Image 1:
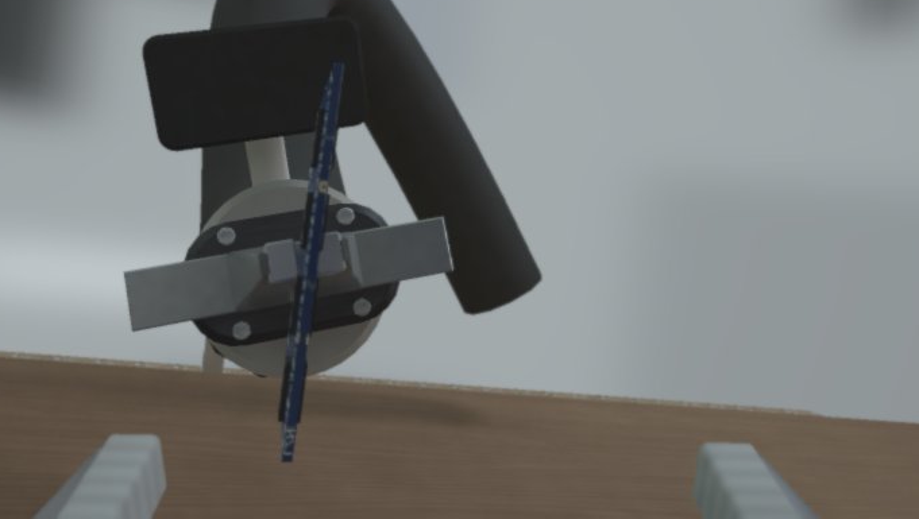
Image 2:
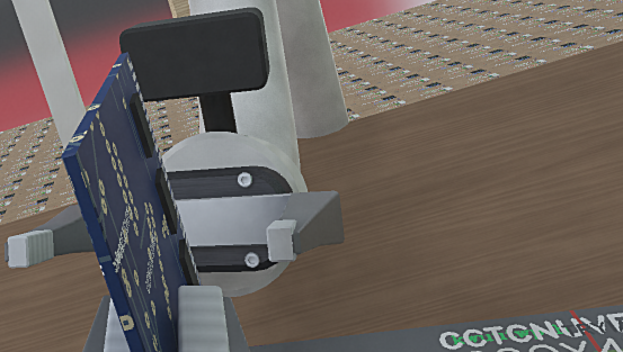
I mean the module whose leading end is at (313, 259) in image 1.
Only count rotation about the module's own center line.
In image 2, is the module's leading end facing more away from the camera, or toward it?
Away

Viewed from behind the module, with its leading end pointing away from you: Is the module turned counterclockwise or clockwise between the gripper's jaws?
Counterclockwise

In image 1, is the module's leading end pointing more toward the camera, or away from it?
Toward
